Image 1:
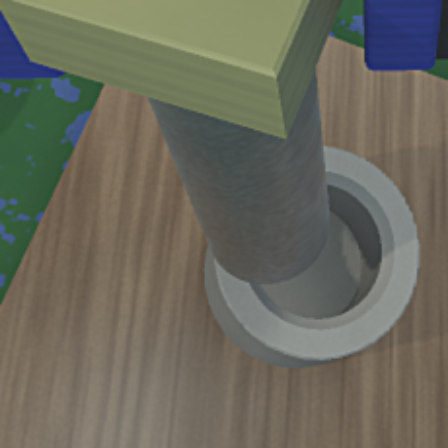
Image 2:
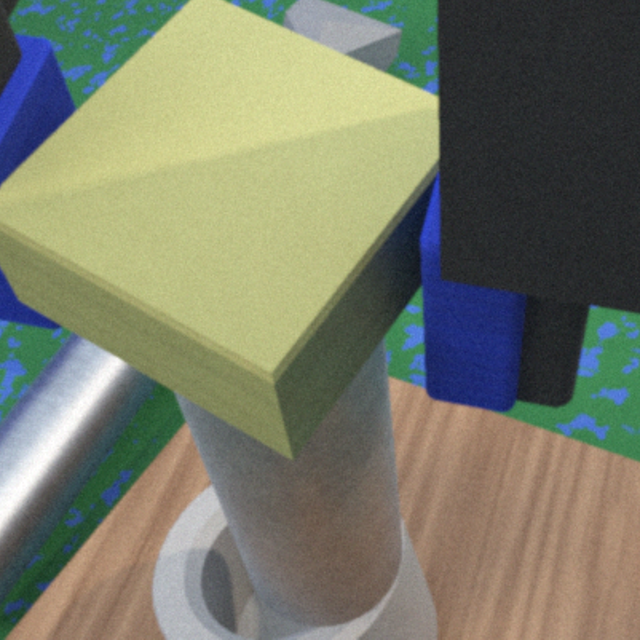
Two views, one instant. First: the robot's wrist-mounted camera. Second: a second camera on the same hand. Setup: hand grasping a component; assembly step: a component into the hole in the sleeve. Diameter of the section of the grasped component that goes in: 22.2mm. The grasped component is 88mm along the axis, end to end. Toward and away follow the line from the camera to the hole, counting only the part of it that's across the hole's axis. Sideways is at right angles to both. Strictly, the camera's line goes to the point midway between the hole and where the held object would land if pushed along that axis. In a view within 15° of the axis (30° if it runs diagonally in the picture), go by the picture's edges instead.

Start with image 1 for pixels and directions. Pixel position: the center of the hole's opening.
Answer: (319, 247)

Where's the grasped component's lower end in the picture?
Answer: (268, 224)

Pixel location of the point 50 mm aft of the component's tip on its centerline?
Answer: (236, 93)

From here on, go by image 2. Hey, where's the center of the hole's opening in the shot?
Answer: (276, 556)

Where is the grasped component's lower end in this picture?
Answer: (325, 551)

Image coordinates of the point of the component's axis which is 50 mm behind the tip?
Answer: (285, 385)

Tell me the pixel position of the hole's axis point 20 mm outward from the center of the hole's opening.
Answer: (236, 478)

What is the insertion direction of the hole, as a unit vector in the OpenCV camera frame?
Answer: [0.19, 0.71, 0.68]

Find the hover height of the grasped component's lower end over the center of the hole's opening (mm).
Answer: 7.0 mm

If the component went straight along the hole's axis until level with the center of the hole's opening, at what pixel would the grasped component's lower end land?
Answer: (337, 577)

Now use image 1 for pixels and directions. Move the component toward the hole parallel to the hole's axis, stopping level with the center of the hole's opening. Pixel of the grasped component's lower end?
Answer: (263, 231)

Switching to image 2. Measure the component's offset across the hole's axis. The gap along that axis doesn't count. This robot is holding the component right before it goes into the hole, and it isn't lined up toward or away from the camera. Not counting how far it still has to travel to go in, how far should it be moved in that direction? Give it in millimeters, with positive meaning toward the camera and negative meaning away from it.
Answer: -8.7 mm

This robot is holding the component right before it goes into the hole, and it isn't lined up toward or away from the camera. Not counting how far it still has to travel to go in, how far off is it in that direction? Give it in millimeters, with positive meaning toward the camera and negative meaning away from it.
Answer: +8.7 mm

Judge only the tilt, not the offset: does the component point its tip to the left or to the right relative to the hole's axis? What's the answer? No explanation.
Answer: Left

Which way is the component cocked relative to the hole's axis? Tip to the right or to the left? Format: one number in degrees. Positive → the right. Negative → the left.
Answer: -3.7

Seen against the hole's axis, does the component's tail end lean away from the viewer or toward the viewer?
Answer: Toward

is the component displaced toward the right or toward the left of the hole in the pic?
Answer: toward the right

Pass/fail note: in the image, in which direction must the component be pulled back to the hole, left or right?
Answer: Left

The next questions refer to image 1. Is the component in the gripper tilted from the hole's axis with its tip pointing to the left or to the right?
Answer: Right

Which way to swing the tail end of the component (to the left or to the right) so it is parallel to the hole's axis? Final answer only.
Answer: Right
